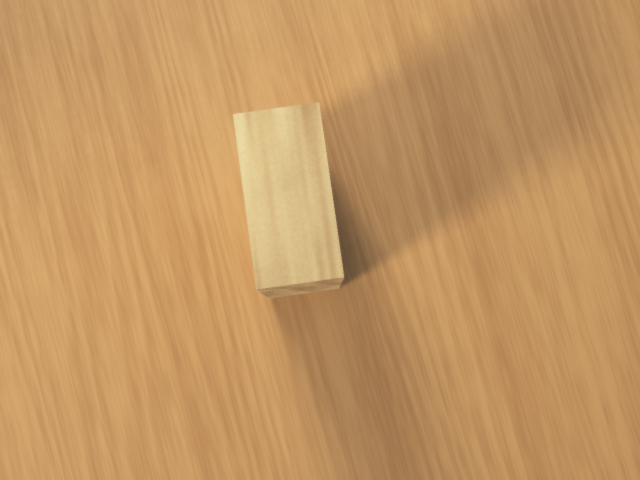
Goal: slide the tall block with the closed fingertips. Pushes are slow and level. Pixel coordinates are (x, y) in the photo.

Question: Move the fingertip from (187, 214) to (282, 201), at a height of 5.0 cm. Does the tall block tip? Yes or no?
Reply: Yes
